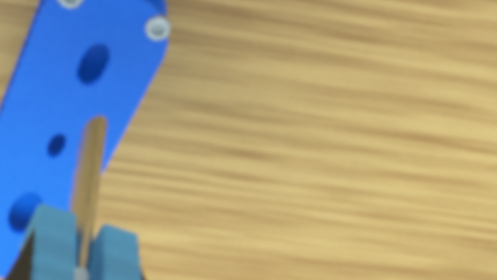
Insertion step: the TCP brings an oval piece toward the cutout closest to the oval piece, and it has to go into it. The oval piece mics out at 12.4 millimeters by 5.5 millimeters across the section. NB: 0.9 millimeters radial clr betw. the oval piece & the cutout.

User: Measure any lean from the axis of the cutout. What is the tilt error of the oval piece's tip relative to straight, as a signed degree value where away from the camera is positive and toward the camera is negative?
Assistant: -6°

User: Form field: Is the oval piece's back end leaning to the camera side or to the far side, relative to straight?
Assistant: The back end leans 6° to the far side.

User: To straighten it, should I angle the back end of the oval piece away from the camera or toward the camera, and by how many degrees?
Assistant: Toward the camera, 6 degrees

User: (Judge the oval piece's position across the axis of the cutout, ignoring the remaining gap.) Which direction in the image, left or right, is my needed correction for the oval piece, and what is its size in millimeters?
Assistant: Left, 1 mm

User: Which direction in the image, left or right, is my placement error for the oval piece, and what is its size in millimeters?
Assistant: Right, 1 mm

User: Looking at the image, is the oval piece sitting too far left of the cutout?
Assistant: No

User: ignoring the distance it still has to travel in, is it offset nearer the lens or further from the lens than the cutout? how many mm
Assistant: nearer the lens, 2 mm

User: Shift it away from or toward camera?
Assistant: Away

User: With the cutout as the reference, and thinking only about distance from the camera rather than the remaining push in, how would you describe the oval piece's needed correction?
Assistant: Further from the camera

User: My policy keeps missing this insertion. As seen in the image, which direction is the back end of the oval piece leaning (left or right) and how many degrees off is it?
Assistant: Left, 3 degrees

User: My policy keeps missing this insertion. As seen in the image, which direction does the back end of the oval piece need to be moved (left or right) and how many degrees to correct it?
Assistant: Right, 3 degrees
